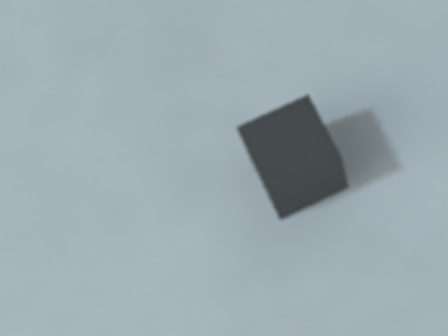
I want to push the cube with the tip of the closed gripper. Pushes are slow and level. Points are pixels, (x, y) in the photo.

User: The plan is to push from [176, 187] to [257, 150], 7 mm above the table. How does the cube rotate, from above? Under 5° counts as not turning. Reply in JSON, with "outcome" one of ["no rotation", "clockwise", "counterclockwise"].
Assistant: {"outcome": "clockwise"}

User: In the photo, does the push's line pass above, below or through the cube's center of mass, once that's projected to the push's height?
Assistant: Above it

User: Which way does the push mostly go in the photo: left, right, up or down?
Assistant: right
